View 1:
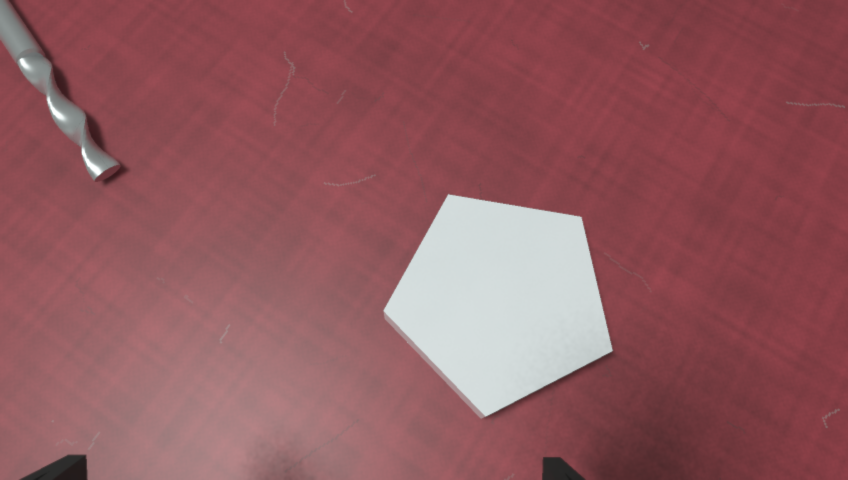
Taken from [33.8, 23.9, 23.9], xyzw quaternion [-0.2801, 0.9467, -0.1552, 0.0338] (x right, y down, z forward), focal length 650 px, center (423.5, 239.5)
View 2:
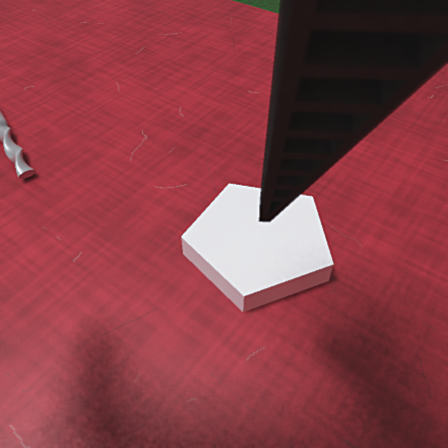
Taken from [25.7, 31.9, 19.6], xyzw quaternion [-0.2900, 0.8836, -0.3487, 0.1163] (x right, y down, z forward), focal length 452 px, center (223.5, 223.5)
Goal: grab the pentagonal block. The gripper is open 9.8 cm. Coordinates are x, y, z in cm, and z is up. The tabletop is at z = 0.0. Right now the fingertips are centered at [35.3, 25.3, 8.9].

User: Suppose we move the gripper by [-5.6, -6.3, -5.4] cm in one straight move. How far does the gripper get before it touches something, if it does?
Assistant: All the way

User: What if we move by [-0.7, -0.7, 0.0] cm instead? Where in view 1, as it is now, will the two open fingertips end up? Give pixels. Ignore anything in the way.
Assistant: [133, 461] and [584, 464]

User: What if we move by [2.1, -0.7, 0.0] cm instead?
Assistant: [36, 390] and [476, 394]

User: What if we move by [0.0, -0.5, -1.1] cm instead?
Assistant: [122, 452] and [543, 455]

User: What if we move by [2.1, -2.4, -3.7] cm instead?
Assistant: [150, 351] and [494, 354]

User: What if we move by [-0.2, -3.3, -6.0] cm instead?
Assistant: [252, 377] and [561, 380]
